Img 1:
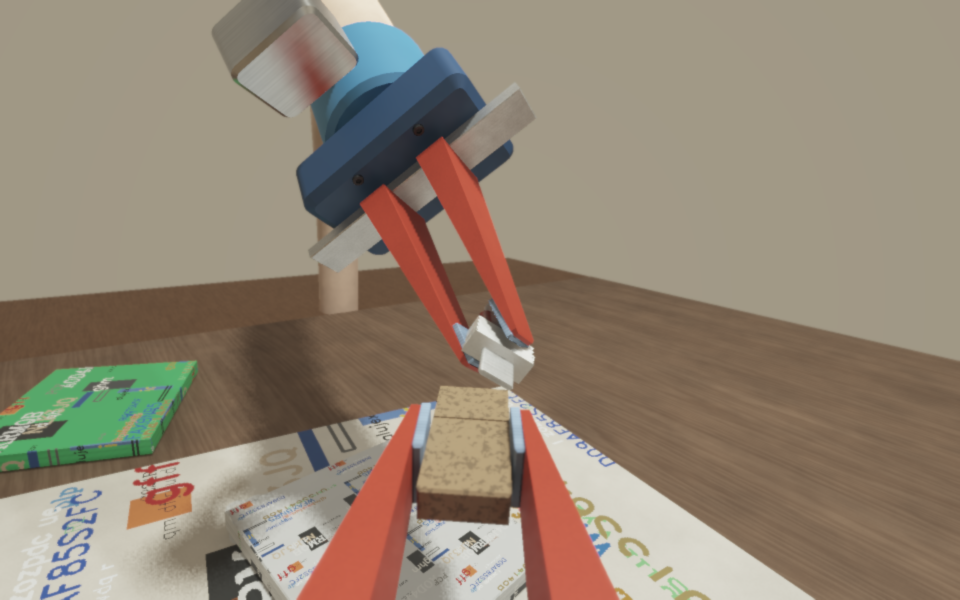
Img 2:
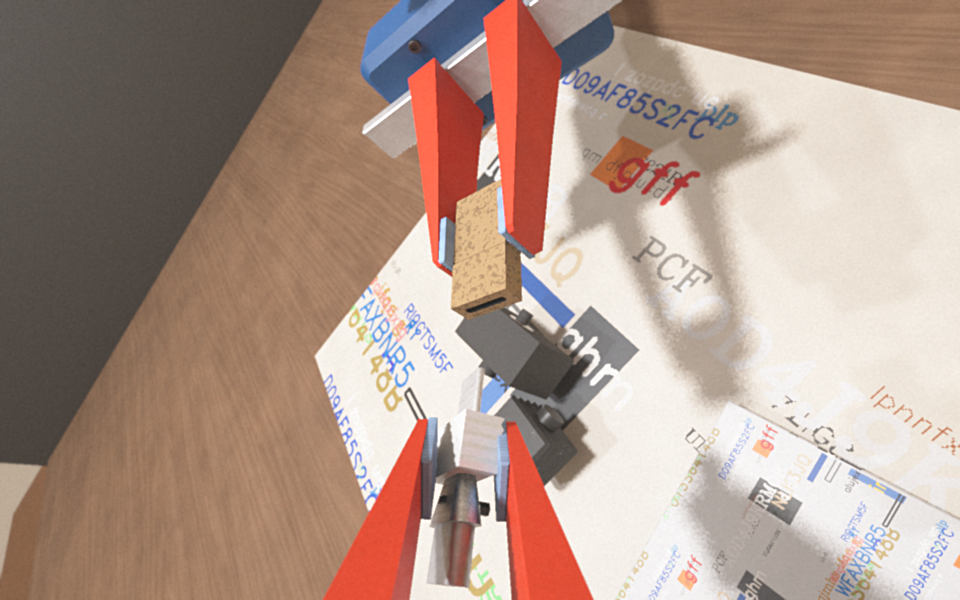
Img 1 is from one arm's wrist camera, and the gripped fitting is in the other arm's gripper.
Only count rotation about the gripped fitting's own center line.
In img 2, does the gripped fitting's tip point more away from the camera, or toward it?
Away
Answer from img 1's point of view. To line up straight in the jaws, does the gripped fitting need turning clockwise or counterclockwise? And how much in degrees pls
21° clockwise
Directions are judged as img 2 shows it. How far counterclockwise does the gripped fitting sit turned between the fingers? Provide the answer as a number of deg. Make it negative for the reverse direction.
-21
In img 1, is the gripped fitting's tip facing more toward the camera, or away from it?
Toward
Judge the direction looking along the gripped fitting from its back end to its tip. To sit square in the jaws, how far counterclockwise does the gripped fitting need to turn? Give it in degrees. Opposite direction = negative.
21
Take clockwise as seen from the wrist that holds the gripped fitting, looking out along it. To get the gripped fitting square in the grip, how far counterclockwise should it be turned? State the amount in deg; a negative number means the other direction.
21
